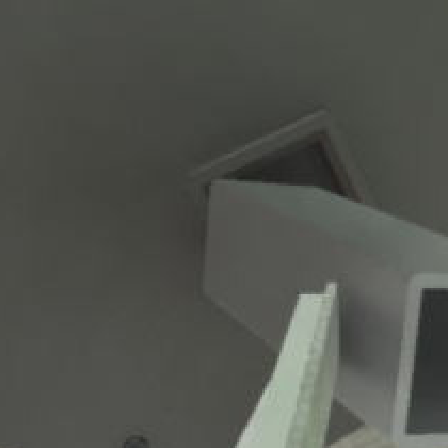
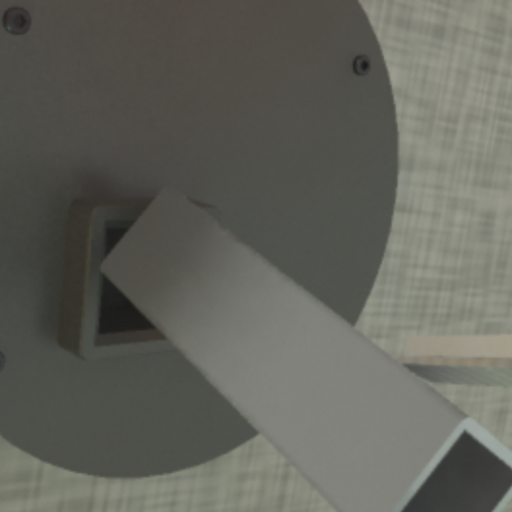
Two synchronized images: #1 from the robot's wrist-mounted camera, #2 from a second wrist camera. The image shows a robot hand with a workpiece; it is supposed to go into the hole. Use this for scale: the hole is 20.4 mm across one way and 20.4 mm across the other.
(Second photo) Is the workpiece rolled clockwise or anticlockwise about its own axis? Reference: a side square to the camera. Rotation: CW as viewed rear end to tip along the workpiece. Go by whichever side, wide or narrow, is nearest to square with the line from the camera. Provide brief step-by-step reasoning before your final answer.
Across its tip, its midline runs from [133, 293] to [201, 210]
Square to the camera, that would run from [131, 292] to [203, 212]
So it's rolled about 4° anticlockwise
Answer: Anticlockwise
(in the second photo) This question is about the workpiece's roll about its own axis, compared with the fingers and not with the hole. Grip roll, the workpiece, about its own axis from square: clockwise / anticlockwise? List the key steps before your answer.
Across its tip, its midline runs from [133, 293] to [201, 210]
Square in the fingers, that would run from [139, 296] to [196, 207]
So it's rolled about 8° clockwise
Answer: Clockwise
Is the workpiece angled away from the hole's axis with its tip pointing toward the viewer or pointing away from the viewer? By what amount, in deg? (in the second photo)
1° away
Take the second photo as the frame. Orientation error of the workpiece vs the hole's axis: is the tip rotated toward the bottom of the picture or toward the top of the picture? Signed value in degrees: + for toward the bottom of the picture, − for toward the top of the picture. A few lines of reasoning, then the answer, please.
Tip at [167, 252]
50 mm back along its center line: [317, 384]
If it were straight, that would be at [353, 317]
The difference has a component of 75.2 px toward the bottom of the picture
At about 6.63 px/mm, that's 75.2 / 6.63 = 11.3 mm
Its rear end leans asin(11.3 / 50) = 13° that way, so its tip points toward the top of the picture
Answer: -13
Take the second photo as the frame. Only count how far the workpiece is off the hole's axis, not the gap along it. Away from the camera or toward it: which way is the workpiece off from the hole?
toward
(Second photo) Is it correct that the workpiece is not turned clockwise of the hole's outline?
No
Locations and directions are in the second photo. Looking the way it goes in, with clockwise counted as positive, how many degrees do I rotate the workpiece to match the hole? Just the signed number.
-32
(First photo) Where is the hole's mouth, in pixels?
[294, 217]
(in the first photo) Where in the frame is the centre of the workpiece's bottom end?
[263, 240]
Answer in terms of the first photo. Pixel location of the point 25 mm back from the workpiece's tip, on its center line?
[312, 268]
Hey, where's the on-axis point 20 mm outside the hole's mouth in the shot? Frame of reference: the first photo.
[306, 238]
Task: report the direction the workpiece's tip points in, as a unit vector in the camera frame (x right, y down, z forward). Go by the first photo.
[-0.47, -0.25, 0.85]
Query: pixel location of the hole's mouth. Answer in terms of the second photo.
[153, 281]
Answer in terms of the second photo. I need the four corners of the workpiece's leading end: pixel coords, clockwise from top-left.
[167, 183], [233, 237], [167, 317], [97, 268]
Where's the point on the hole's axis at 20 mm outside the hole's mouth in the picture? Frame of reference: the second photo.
[216, 305]
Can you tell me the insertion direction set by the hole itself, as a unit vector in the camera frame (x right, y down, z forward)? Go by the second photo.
[-0.66, -0.17, 0.73]
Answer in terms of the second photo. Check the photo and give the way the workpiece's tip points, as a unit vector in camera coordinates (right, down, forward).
[-0.55, -0.37, 0.75]
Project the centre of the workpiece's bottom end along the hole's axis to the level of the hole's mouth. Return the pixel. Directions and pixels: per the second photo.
[154, 247]
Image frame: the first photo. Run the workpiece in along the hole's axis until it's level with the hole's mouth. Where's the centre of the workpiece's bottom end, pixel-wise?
[261, 236]
